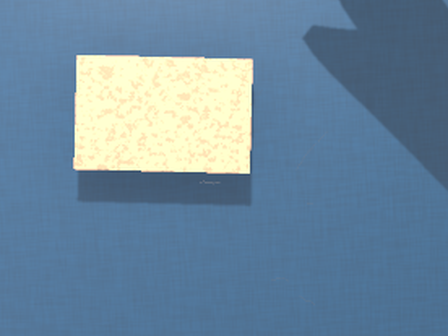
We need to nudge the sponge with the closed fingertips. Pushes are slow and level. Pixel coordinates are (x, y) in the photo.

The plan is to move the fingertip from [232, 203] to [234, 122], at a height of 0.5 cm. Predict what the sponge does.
It slides, and turns counterclockwise by about 30° (seen from above).
